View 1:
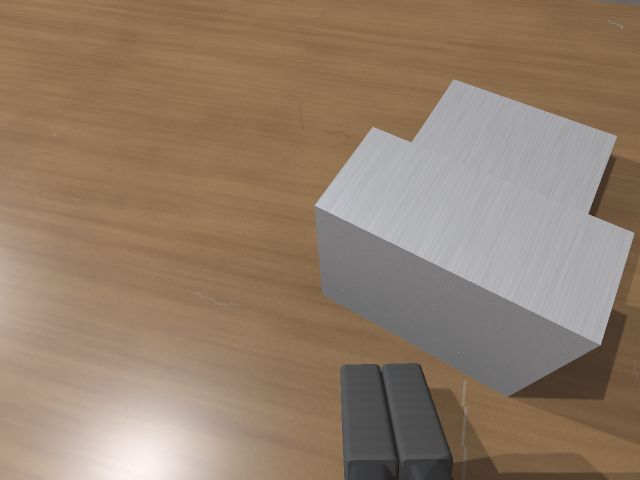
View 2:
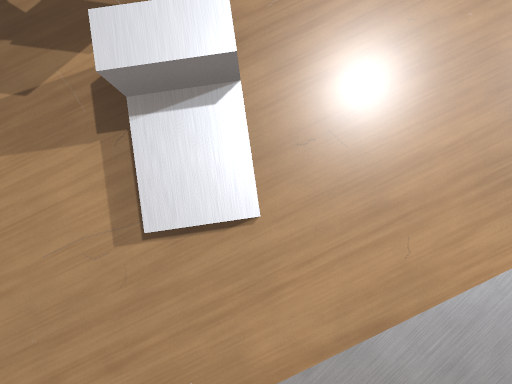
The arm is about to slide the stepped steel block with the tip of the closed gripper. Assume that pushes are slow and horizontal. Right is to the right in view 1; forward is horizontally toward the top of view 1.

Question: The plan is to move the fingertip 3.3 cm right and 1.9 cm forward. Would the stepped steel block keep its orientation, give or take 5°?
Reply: No.

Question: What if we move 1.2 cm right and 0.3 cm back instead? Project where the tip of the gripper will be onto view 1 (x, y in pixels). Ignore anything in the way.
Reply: (434, 406)

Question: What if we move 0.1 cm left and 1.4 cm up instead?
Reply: (380, 378)
